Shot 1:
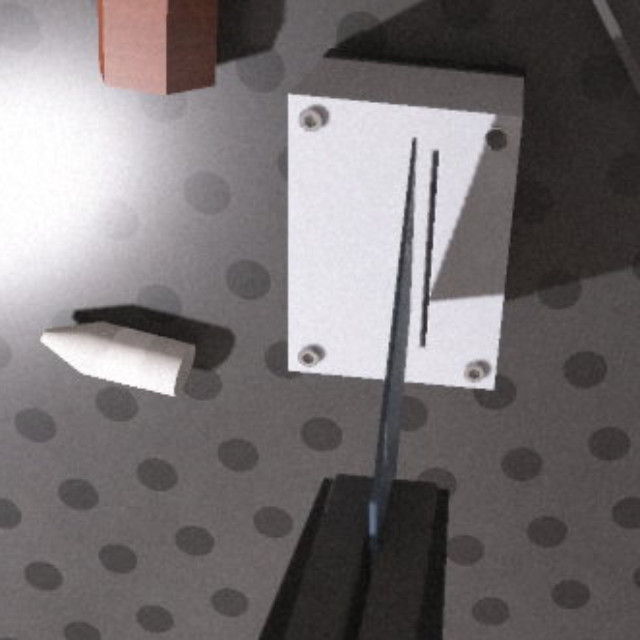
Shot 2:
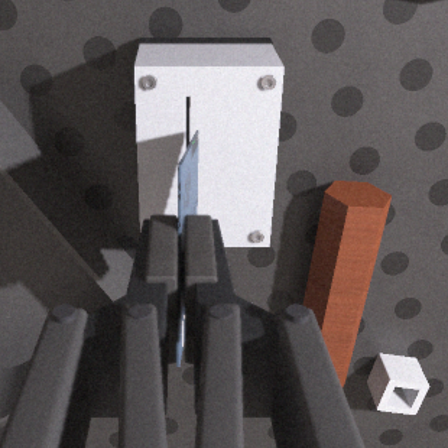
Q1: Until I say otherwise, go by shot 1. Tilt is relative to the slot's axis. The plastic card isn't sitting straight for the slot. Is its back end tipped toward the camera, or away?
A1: Away

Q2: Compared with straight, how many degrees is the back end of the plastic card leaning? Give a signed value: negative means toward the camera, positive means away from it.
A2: +13.5°

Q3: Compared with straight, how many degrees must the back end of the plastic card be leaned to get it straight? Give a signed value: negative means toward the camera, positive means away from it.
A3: -13.5°

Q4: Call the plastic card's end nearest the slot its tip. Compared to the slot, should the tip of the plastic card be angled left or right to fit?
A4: Right.

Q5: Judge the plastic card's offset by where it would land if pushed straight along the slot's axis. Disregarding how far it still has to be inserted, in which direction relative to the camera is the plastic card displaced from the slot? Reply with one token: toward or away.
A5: toward

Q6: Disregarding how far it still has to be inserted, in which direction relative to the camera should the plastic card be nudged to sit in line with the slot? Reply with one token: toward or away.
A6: away

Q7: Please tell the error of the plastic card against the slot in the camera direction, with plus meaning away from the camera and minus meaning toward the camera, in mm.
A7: -9.5 mm

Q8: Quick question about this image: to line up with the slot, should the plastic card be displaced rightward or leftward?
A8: It should be displaced rightward.

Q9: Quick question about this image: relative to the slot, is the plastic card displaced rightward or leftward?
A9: It's displaced leftward.
